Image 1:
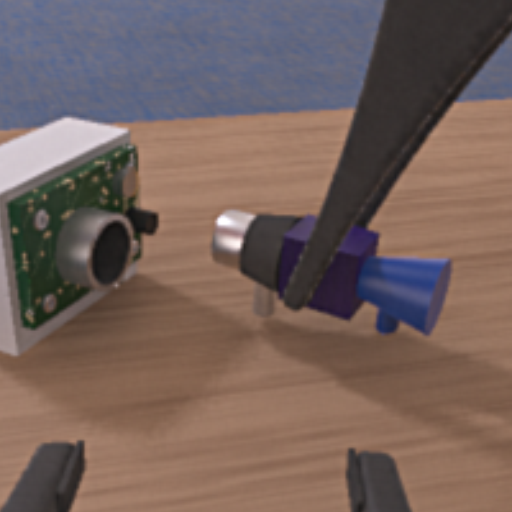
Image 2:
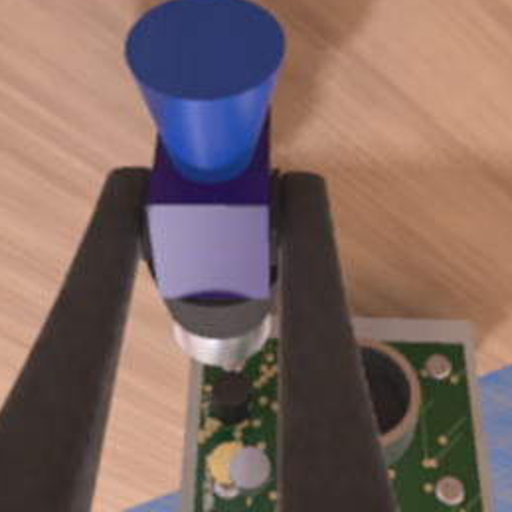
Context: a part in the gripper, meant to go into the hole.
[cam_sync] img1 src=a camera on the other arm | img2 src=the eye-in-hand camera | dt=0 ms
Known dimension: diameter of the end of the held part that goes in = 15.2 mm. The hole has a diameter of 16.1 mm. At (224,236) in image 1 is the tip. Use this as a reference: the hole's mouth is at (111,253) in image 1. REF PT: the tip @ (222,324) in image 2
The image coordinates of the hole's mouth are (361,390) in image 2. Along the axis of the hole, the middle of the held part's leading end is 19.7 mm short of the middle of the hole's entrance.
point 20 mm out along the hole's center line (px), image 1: (178,271)
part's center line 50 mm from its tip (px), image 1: (401,287)
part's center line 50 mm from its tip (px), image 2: (208,99)
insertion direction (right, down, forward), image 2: [-0.03, 0.71, 0.70]
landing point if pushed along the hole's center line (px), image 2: (223,385)
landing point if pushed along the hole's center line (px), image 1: (161,221)
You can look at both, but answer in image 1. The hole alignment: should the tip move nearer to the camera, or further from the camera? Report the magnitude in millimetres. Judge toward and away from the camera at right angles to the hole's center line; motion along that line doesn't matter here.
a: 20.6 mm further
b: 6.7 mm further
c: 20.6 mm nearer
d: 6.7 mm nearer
c
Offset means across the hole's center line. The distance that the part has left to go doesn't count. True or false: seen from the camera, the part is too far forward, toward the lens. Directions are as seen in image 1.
False
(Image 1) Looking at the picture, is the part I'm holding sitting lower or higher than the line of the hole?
higher
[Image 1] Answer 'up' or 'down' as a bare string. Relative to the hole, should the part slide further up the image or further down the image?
down
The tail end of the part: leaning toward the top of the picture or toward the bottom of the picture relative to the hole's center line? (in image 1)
down
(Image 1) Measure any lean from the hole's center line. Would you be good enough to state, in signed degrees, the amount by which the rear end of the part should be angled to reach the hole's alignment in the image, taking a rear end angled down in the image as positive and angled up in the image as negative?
-2°
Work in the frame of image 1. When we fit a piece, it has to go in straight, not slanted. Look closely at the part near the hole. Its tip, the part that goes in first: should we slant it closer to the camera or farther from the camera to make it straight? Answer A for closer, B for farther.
B
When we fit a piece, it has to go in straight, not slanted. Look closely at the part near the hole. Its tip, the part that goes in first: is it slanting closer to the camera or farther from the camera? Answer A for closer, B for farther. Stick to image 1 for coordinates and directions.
A
